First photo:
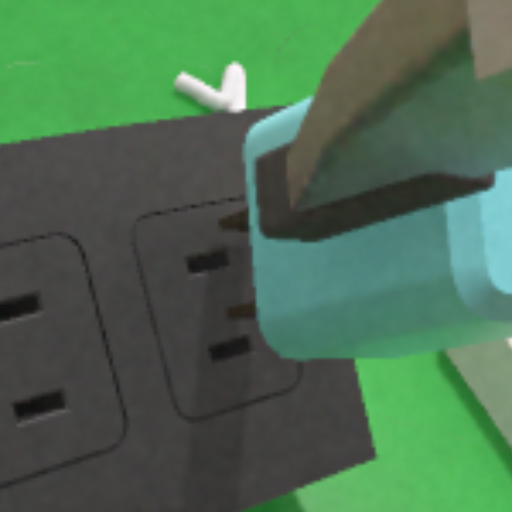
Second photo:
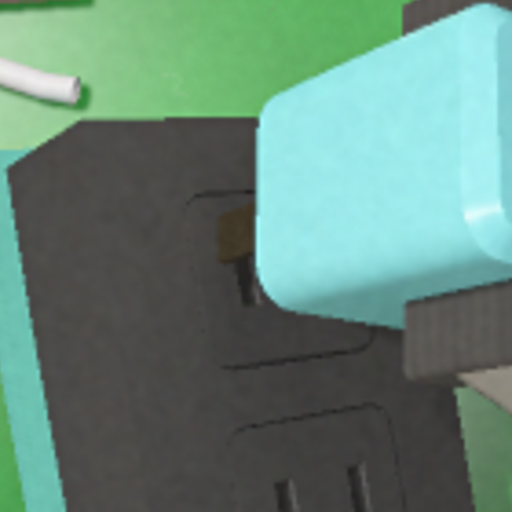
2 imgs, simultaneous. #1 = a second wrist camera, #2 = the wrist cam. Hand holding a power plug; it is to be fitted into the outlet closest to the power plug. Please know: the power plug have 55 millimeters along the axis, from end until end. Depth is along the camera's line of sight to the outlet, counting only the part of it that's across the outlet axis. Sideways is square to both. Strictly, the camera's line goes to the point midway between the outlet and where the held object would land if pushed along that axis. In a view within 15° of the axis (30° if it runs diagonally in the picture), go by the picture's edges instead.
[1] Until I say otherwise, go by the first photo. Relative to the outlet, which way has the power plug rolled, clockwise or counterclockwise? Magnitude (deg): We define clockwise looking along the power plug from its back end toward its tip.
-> 13° clockwise

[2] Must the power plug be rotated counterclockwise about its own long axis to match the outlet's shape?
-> yes

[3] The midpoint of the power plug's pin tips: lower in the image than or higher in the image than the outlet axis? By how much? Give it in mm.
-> 4 mm higher

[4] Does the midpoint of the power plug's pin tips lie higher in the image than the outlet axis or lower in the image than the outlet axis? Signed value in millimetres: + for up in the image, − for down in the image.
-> 4

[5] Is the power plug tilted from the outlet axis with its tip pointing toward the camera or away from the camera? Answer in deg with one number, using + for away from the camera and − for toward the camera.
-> 1

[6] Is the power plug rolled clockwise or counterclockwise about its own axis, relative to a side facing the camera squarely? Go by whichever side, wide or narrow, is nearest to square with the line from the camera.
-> clockwise

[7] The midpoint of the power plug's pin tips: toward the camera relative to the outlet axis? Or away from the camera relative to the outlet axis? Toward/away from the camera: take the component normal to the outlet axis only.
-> away

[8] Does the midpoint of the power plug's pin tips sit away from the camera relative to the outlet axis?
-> yes

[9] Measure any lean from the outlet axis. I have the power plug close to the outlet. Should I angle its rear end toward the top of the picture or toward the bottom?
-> Bottom

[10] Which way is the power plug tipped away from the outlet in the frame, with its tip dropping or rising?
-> dropping

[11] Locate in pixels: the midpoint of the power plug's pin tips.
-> (239, 270)

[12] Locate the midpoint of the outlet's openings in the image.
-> (220, 306)

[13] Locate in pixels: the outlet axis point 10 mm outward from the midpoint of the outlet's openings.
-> (264, 295)

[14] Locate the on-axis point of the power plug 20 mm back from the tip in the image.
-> (330, 241)

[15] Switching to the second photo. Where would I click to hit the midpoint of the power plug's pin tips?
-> (261, 248)

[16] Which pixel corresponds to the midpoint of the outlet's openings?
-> (284, 274)

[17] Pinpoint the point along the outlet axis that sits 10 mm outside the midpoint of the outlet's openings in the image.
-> (332, 259)

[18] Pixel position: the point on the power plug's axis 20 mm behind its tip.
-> (359, 216)

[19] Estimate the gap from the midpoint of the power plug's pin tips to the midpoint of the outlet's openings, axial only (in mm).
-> 1

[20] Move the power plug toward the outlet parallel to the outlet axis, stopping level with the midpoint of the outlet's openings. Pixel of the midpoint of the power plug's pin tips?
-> (255, 250)

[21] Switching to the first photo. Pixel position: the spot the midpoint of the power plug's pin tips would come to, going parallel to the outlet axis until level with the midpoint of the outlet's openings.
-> (233, 272)
